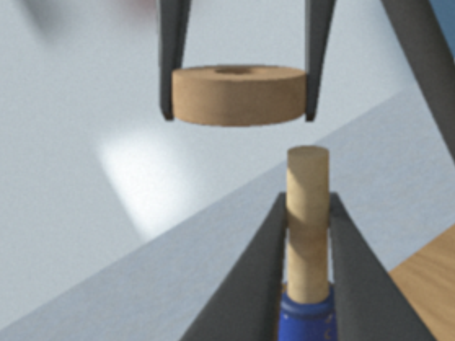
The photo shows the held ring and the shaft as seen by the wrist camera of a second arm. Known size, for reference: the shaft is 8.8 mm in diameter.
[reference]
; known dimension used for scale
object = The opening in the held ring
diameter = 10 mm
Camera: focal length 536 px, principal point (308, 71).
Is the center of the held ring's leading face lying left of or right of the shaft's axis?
left
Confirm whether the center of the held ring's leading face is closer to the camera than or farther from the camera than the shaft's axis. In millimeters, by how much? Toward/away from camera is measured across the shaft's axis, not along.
3.5 mm closer
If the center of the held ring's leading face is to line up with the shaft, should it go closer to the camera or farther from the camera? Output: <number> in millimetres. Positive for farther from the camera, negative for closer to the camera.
3.5
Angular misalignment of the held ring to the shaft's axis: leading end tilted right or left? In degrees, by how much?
1° left
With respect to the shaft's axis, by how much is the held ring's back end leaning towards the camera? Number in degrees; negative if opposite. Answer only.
-2
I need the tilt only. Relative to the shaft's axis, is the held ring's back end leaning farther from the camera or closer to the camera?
farther
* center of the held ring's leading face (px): (240, 112)
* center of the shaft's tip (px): (308, 151)
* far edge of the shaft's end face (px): (306, 145)
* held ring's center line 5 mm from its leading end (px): (240, 87)
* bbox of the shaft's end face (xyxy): [287, 145, 329, 158]
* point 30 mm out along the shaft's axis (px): (308, 4)
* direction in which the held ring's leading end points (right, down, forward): [-0.01, 0.99, 0.12]
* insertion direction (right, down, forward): [0.00, 0.99, 0.16]
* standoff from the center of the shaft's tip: 9.2 mm
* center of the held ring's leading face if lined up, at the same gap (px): (308, 107)
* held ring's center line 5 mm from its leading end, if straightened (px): (239, 87)
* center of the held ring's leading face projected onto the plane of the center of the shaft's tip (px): (241, 158)
